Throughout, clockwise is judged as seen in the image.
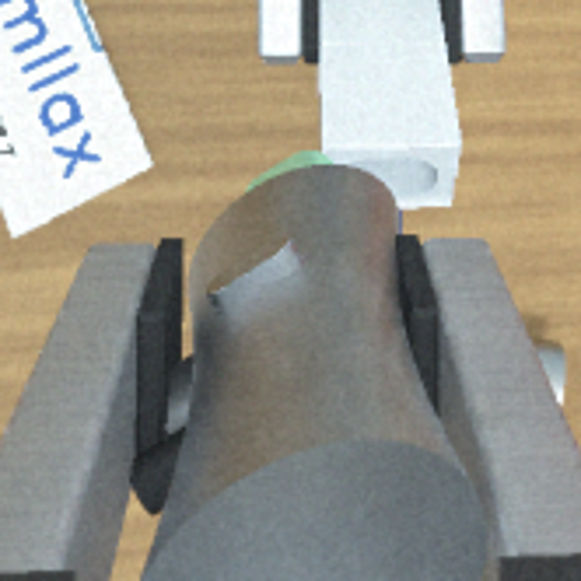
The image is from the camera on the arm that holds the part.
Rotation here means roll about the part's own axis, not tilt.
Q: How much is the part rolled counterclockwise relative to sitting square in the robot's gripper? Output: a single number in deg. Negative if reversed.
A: 31
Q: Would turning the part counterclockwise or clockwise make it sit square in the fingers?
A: Clockwise
